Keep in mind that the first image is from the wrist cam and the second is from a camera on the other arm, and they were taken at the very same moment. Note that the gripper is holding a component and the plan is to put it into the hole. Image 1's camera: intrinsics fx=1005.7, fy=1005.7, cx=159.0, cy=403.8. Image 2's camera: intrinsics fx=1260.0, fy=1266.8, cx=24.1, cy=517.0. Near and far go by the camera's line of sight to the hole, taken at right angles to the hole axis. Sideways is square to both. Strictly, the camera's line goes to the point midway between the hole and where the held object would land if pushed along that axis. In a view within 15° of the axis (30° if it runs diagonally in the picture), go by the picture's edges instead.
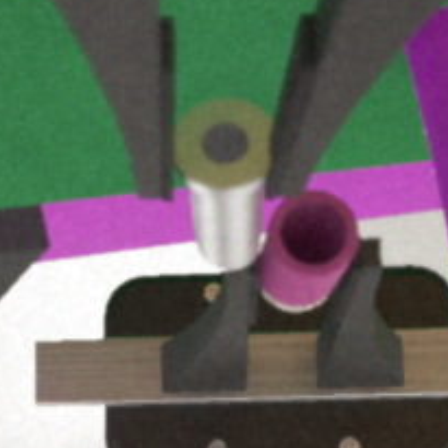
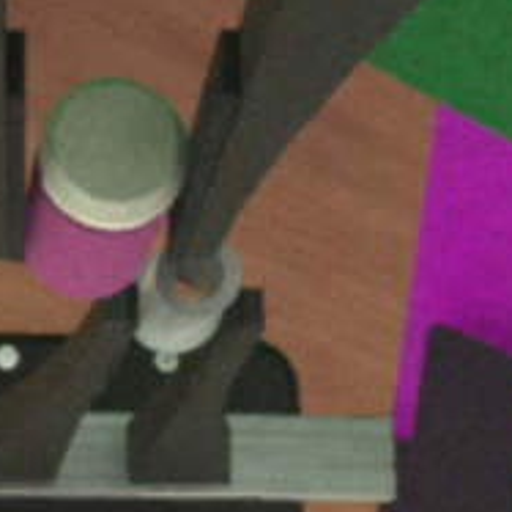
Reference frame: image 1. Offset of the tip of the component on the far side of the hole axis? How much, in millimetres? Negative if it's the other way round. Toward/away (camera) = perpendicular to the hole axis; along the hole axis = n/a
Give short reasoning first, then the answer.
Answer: Image 1: leading end at [228, 240], hole at [313, 232]
Image 2: leading end at [198, 274], hole at [84, 237]
Let g be the gap along the axis, d the offset away from image 1's camera, and s the offset to the right in image 1
s ≈ -11.9 mm
In image 1 it looks -6.1 mm out along the axis: 0.33 g + 0.94 d + 0.11 s = -6.1
In image 2 it looks -0.2 mm out along the axis: 0.37 g - 0.73 d + 0.57 s = -0.2
Solving: g = 4.6 mm, d = -6.7 mm
So: -6.7
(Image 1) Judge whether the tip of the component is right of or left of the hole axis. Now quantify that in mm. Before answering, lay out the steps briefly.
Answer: Leading end at [228, 240], hole at [313, 232]
Gap along the axis ≈ 4.4 mm
Pushed straight in, it lands at [226, 248]
Its miss has a component of 77.3 px left
Scale that way ≈ 6.49 px/mm
Offset = 77.3 / 6.49 = 11.9 mm
So: left, 11.9 mm
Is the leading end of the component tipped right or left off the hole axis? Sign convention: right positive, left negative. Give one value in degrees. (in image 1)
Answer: 7
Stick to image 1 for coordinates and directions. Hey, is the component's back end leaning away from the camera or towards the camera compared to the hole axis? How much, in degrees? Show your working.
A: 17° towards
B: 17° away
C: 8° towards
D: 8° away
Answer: Leading end at [228, 240]
20 mm back along its center line: [225, 168]
If it were straight, that would be at [237, 193]
The difference has a component of 21.6 px away from the camera
At about 7.36 px/mm, that's 21.6 / 7.36 = 2.9 mm
Its back end leans asin(2.9 / 20) = 8° that way, so its leading end points towards the camera
So: D
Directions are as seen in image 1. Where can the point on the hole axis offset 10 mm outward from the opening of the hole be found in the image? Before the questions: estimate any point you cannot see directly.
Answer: [323, 211]
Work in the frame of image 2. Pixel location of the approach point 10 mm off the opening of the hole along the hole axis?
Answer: [74, 268]
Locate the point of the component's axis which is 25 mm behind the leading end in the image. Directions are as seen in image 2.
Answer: [172, 302]
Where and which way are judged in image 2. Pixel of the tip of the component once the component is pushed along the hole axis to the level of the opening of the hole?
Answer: [206, 261]
